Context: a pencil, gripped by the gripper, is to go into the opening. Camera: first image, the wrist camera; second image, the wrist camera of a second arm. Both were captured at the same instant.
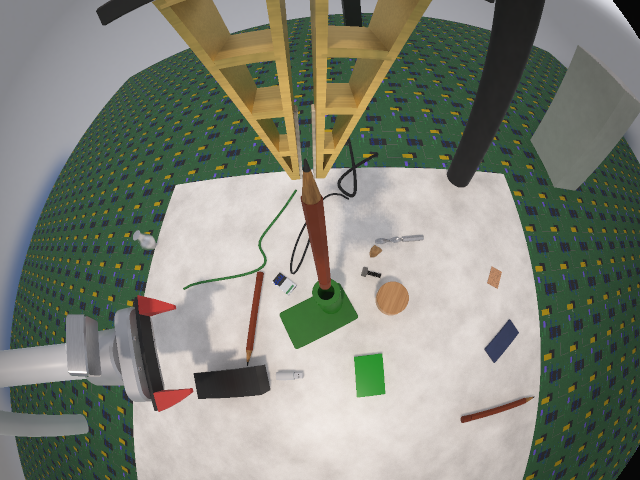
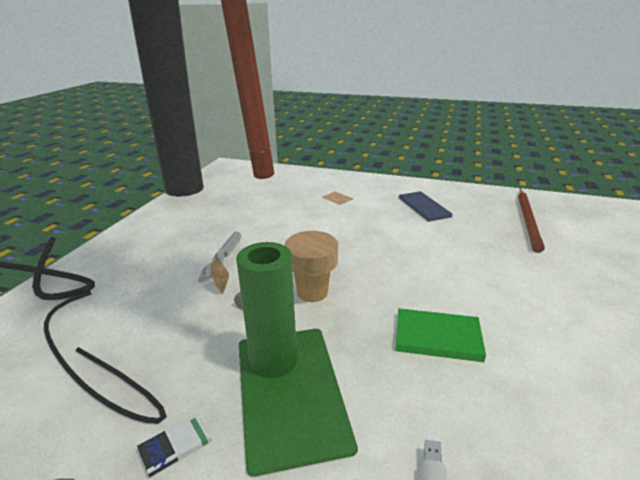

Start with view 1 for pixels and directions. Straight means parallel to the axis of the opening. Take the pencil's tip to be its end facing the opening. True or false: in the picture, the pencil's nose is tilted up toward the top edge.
False
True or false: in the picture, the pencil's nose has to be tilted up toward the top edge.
True
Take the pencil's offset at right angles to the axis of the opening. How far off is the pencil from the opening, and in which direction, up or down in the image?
3 mm down
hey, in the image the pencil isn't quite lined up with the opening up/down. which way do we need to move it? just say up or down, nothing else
up
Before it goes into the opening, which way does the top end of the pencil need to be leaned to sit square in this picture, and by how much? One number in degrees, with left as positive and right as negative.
3°
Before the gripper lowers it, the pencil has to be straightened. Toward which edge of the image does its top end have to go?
Left
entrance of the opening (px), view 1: (326, 291)
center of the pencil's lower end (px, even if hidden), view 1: (325, 284)
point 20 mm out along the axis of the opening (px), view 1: (324, 287)
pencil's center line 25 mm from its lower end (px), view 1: (323, 273)
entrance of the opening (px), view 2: (264, 255)
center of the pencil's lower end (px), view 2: (264, 176)
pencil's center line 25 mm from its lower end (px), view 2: (255, 126)
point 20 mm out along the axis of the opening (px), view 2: (261, 223)
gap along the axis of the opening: 45 mm
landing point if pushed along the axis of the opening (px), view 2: (270, 252)
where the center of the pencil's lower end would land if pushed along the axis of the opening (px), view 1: (329, 294)
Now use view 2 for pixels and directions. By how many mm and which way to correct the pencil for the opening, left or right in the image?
4 mm left
